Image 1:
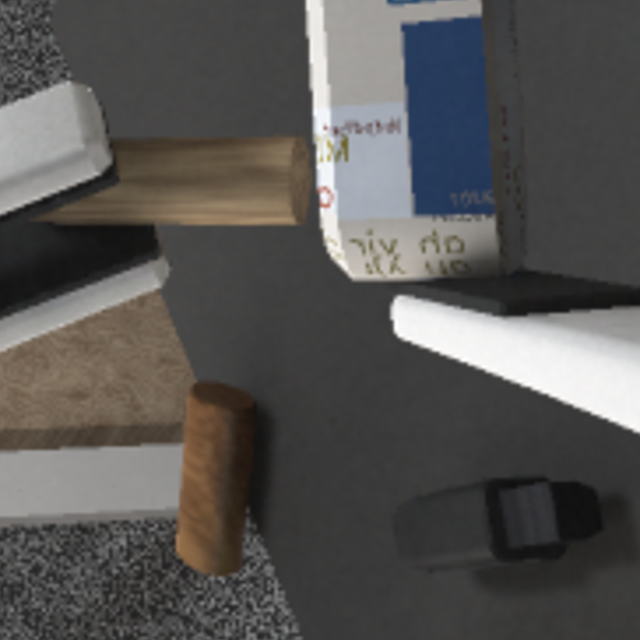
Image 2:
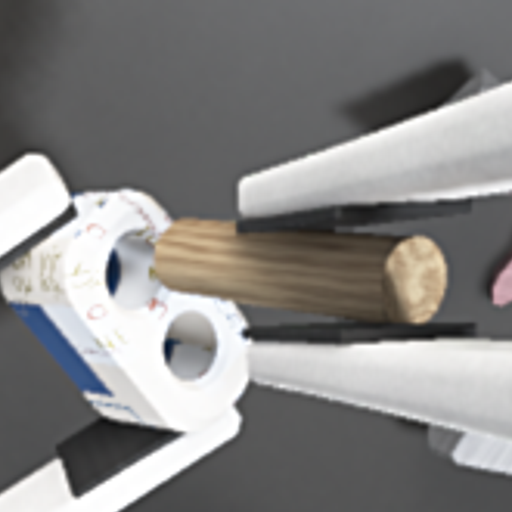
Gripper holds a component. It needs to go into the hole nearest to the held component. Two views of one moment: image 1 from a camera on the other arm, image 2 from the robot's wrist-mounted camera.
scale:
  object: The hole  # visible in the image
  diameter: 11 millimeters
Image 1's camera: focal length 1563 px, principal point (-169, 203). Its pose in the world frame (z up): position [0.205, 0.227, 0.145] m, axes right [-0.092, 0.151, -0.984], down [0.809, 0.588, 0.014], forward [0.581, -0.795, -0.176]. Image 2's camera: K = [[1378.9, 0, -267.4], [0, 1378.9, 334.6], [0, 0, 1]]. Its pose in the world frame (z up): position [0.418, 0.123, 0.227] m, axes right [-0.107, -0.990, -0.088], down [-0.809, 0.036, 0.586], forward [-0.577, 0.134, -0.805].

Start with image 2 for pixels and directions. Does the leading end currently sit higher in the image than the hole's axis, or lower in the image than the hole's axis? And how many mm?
Higher, 3 mm
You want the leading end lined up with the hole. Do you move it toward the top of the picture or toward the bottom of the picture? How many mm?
Down, 3 mm
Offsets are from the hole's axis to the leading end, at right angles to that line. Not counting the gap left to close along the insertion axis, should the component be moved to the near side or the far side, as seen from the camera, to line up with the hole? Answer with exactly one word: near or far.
near
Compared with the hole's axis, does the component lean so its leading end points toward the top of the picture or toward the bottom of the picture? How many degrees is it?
Up, 4 deg
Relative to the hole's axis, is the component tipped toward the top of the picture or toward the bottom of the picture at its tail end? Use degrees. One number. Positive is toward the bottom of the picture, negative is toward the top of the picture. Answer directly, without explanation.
4
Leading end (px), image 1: (300, 180)
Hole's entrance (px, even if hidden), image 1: (337, 184)
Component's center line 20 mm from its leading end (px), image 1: (138, 180)
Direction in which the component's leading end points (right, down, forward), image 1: [0.87, 0.01, -0.50]
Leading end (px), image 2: (183, 256)
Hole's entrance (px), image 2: (139, 273)
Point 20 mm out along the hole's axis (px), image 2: (242, 277)
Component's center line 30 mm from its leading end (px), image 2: (357, 276)
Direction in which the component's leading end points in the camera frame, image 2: [-0.42, -0.13, 0.90]
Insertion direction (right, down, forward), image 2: [-0.41, -0.06, 0.91]
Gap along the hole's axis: 5 mm
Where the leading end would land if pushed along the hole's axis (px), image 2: (157, 256)
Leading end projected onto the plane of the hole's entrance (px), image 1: (346, 178)
